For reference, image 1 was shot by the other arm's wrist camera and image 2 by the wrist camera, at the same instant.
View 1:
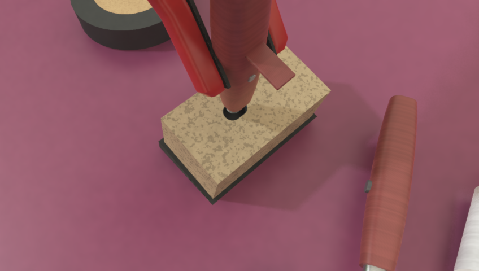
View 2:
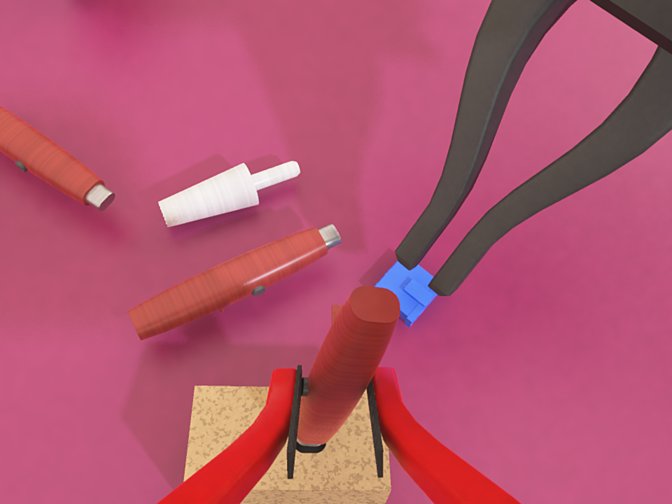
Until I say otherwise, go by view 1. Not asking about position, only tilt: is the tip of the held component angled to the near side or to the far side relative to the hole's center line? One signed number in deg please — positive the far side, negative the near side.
7
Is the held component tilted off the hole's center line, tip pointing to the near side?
no
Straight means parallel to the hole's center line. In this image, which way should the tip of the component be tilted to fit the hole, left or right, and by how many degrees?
Left, 5 degrees
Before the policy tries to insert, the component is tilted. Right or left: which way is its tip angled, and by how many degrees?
Right, 5 degrees
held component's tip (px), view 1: (236, 104)
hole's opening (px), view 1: (235, 109)
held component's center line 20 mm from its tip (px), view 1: (237, 74)
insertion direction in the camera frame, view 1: [-0.13, 0.36, 0.92]
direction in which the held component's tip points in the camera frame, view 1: [-0.02, 0.28, 0.96]
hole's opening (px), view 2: (309, 441)
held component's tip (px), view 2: (309, 437)
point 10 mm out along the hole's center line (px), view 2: (311, 425)
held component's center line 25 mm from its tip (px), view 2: (330, 394)
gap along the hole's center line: 3.2 mm
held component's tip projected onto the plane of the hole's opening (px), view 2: (309, 442)
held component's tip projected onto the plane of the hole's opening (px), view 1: (235, 108)
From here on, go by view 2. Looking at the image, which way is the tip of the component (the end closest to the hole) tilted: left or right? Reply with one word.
left
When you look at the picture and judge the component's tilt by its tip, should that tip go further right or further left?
The tip should go further right.
